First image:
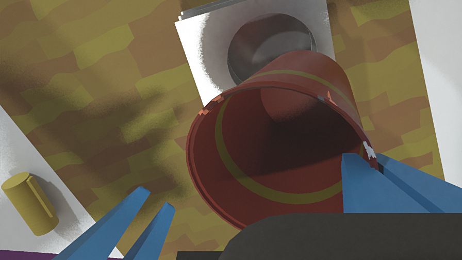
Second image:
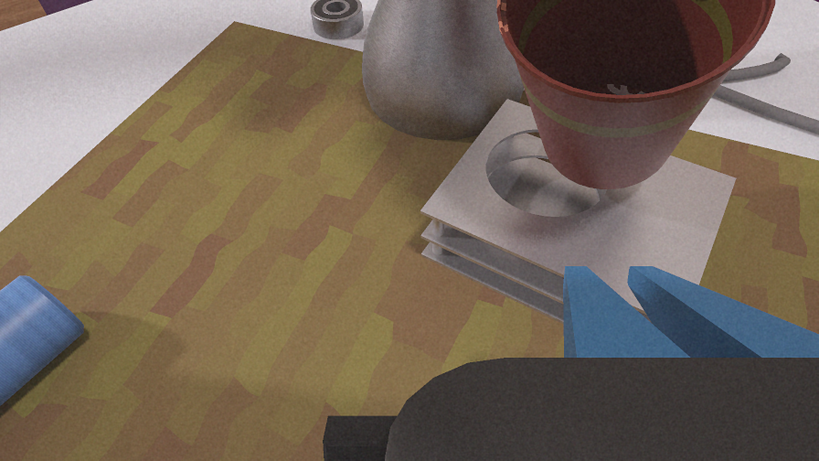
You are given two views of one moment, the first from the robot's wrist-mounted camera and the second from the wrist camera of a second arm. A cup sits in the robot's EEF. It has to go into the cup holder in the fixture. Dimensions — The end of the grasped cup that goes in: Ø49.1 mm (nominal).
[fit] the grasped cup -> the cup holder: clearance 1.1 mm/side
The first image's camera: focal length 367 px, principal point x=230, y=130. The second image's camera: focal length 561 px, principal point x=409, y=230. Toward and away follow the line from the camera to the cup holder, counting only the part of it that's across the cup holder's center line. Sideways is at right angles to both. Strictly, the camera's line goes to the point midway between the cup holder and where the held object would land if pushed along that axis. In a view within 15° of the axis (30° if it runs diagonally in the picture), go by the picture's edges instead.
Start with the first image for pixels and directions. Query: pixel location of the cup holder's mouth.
x=272, y=59
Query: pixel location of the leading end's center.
x=303, y=94
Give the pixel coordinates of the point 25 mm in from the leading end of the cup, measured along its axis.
x=295, y=115
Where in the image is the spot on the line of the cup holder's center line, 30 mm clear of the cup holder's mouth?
x=278, y=78
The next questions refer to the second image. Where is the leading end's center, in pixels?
x=606, y=134
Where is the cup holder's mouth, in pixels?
x=546, y=170
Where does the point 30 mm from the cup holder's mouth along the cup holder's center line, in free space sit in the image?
x=559, y=114
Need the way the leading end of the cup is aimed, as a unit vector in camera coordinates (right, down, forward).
[0.23, 0.40, 0.89]
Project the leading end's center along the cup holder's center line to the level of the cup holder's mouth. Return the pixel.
x=595, y=168
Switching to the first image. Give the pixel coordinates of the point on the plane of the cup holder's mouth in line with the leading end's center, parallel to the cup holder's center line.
x=297, y=81
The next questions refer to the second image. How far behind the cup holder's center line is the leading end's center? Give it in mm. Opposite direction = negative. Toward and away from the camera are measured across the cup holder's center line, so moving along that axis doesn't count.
+7.9
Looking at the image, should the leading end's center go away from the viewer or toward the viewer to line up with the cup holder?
Toward
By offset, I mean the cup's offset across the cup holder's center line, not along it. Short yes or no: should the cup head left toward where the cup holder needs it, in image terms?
Yes
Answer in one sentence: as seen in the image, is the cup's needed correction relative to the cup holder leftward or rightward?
Its needed correction is leftward.
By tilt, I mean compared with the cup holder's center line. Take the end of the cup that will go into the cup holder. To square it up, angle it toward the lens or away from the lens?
Toward the lens
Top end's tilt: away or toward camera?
toward
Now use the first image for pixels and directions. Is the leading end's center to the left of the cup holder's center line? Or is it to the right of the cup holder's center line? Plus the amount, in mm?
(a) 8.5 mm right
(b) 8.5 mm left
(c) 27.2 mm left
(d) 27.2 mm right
a
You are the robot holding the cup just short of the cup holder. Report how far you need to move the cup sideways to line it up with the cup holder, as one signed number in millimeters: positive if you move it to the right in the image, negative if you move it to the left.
-8.5 mm
